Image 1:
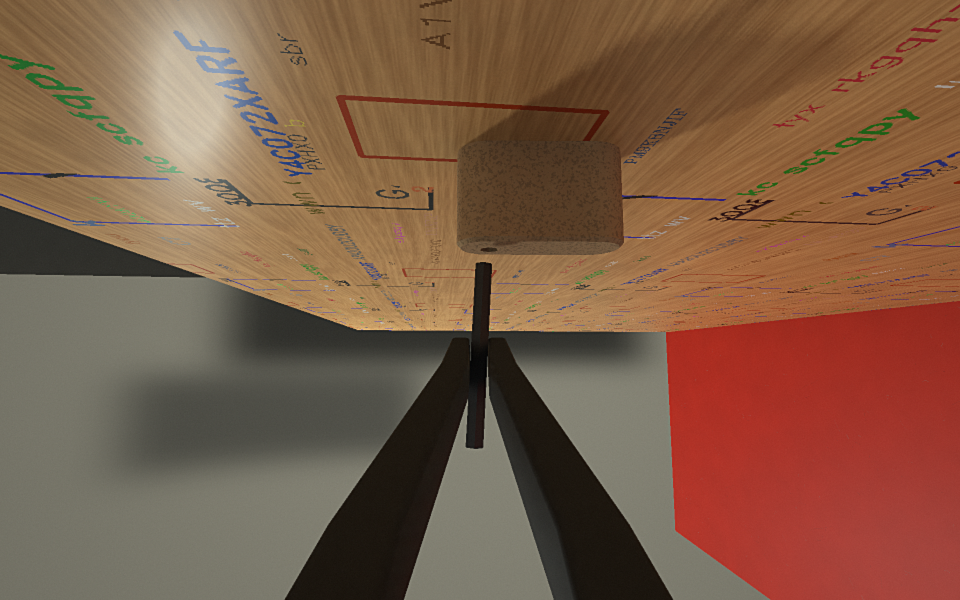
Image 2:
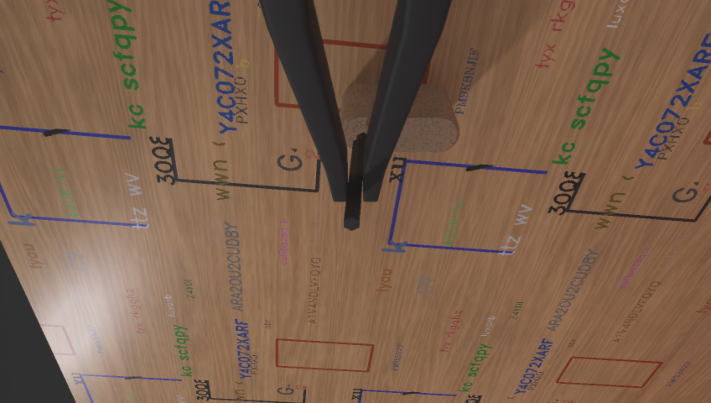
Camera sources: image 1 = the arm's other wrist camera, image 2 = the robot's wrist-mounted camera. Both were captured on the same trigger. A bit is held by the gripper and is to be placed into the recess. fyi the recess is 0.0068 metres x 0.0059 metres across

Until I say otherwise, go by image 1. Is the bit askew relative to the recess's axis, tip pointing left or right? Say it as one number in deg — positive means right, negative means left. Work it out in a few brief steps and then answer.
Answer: Tip at x=483, y=264
50 mm back along its center line: x=476, y=414
If it were straight, that would be at x=483, y=413
The difference has a component of 7.7 px left
At about 3.07 px/mm, that's 7.7 / 3.07 = 2.5 mm
Its tail end leans asin(2.5 / 50) = 3° that way, so its tip points right
Answer: 3
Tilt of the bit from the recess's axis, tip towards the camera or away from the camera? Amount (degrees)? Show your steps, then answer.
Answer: If it were straight, the bit would be seen about 78° from end-on
It's seen about 75° from end-on
Its tail end leans 78 - 75 = 3° towards the camera, so its tip points away from the camera
Answer: 3° away
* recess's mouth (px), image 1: x=489, y=249
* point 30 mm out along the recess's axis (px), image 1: x=489, y=337
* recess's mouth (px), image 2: x=363, y=138
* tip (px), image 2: x=359, y=143
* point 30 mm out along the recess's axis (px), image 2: x=363, y=175
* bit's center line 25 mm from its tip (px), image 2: x=356, y=172
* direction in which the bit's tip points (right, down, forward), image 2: [0.05, -0.57, 0.82]
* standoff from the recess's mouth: 5.0 mm
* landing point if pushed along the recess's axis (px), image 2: x=359, y=138
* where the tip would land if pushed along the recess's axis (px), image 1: x=483, y=249
